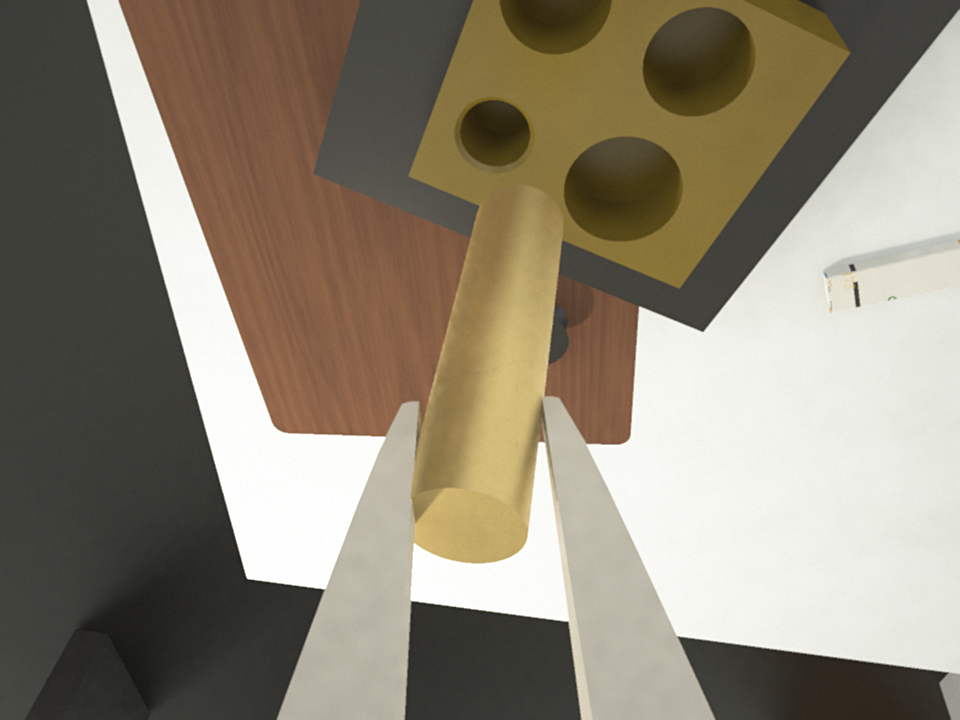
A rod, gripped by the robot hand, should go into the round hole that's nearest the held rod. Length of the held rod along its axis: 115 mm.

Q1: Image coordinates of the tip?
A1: (519, 222)
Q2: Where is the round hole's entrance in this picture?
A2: (494, 136)
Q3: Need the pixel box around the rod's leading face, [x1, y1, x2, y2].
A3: [476, 184, 563, 258]
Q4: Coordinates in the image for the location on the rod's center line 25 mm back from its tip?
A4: (511, 270)
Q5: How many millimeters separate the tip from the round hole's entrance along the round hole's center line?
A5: 72 mm
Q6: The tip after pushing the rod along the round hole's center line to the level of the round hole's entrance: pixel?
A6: (535, 125)
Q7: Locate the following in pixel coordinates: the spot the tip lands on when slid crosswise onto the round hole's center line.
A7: (470, 233)
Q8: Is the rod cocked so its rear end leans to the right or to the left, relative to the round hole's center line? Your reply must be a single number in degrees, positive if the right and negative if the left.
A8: -1
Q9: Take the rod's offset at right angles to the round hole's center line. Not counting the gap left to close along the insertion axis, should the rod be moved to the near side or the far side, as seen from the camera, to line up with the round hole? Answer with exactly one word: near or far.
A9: far
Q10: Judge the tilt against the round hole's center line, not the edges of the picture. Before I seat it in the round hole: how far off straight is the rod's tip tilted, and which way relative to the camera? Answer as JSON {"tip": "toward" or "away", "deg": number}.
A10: {"tip": "toward", "deg": 3}
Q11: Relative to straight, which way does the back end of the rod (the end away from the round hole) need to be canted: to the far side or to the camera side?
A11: Camera side
